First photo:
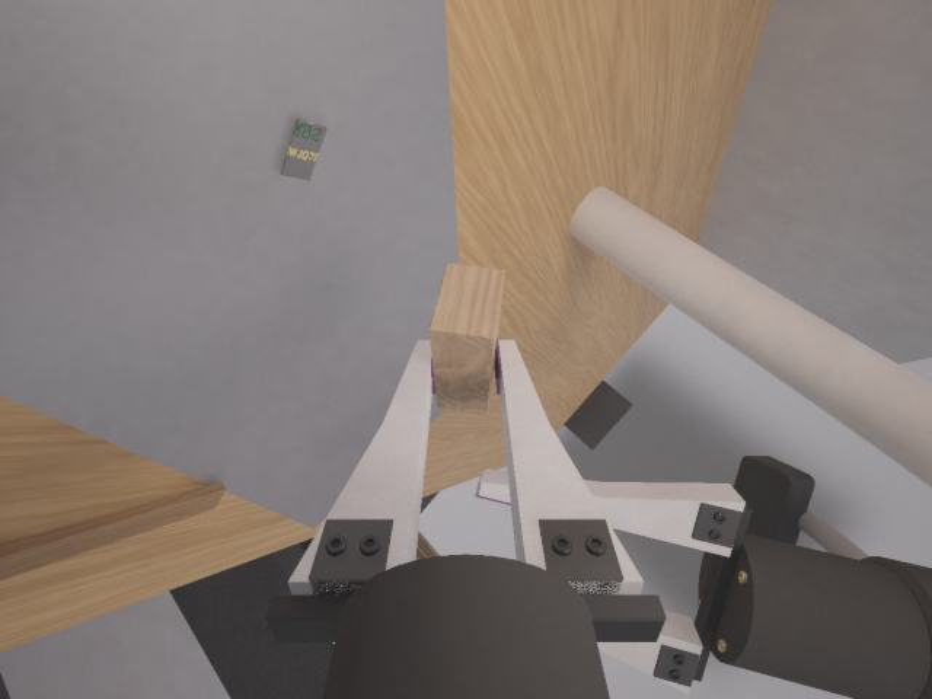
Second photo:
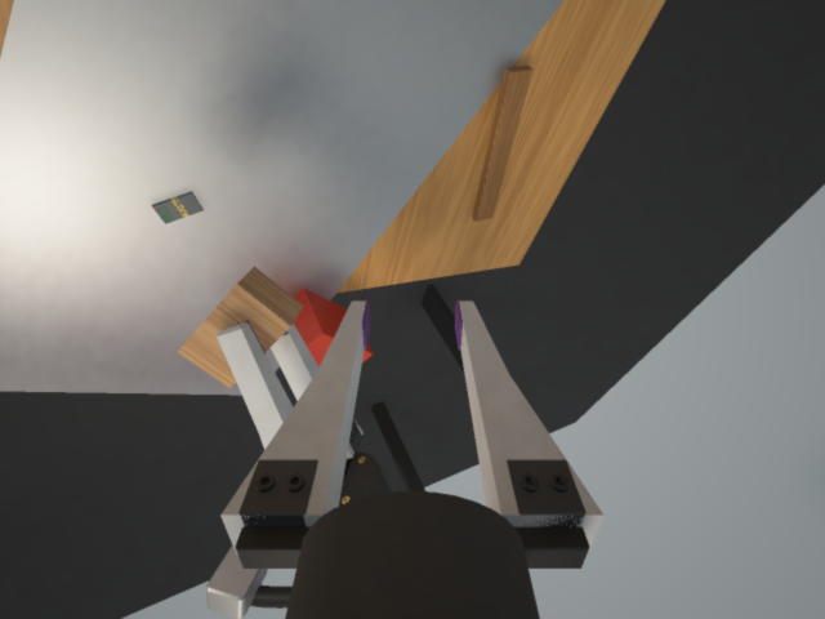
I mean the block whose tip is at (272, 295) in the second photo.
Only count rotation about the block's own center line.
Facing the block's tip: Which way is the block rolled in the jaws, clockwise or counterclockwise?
counterclockwise
